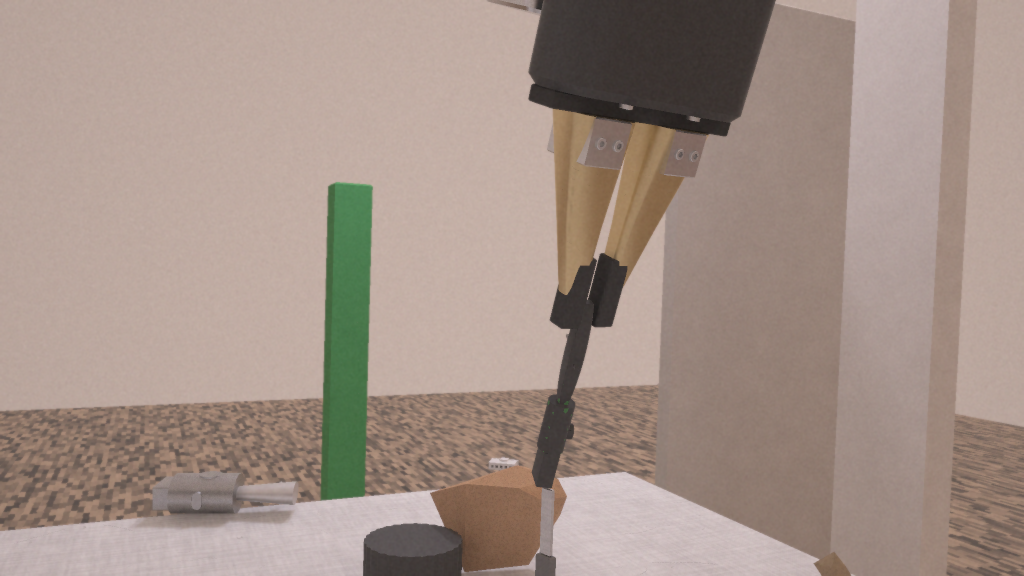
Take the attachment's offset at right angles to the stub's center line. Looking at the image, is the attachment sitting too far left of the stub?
Yes
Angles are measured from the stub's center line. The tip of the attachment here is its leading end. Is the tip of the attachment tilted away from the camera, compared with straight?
Yes
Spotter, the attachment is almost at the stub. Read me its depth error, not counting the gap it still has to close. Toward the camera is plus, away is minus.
-2.7 mm
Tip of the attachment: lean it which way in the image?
Right
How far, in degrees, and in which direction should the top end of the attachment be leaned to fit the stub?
11° to the left
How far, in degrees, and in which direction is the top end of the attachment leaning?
11° to the right
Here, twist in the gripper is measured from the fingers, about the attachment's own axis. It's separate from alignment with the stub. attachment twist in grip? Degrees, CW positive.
+25°
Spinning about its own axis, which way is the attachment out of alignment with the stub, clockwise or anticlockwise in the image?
It's out clockwise.
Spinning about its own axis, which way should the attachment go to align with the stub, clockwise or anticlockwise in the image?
It should go anticlockwise.
